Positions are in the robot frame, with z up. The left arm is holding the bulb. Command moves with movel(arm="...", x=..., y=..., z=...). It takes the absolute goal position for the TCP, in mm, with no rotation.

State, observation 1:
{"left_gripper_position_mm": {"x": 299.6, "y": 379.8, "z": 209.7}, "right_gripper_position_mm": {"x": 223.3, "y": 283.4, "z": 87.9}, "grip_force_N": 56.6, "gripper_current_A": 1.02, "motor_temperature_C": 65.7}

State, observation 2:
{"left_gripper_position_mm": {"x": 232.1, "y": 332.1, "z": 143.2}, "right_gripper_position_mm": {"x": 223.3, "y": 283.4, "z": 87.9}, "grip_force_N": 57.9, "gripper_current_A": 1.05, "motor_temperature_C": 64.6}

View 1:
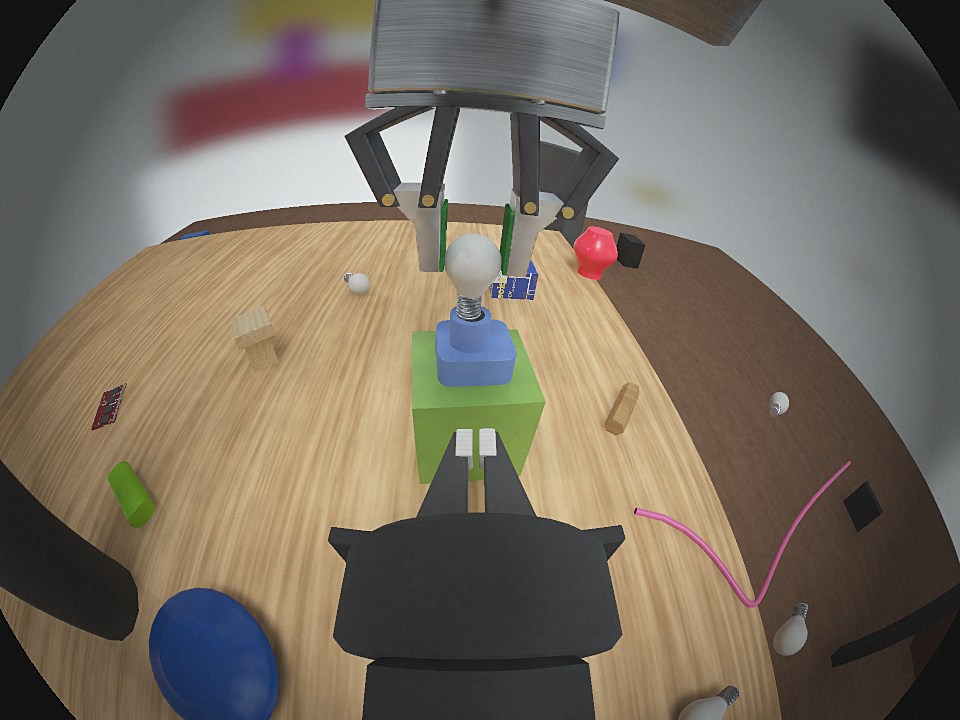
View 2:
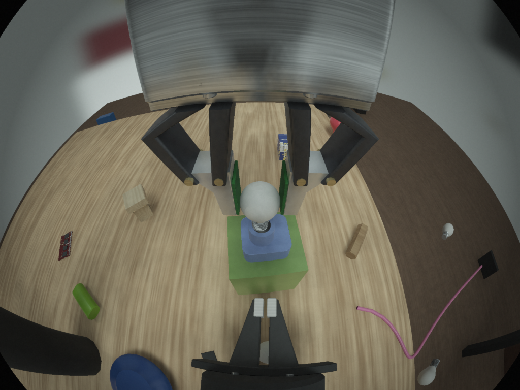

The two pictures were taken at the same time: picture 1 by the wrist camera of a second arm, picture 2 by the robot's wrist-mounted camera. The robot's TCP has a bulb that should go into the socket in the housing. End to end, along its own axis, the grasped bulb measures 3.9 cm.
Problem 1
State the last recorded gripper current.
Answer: 1.05 A
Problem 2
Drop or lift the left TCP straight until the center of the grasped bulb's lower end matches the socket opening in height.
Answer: movel(arm="left", x=232.1, y=332.1, z=143.1)
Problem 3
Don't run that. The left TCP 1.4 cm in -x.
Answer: movel(arm="left", x=218.1, y=332.1, z=143.2)
